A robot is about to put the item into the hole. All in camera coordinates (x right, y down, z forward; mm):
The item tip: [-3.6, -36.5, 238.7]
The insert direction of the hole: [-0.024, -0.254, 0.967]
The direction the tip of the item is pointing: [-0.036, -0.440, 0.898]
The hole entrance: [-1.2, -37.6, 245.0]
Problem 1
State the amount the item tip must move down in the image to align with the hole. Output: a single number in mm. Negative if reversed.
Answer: 0.6
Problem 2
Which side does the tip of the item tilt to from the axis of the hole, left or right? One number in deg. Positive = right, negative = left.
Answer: -1
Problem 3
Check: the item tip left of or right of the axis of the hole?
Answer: left
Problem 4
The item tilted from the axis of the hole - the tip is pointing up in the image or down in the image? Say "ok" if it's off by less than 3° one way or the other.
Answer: up
